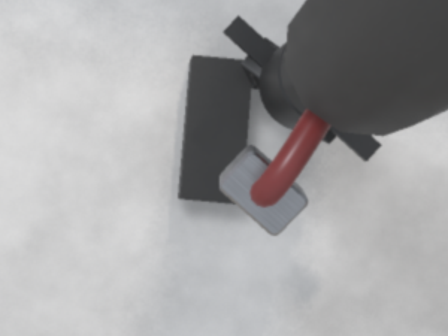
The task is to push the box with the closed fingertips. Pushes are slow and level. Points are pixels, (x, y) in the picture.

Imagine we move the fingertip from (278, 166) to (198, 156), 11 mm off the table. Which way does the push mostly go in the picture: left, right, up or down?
left

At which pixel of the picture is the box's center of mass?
(214, 130)

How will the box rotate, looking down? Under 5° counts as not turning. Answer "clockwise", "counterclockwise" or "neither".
clockwise
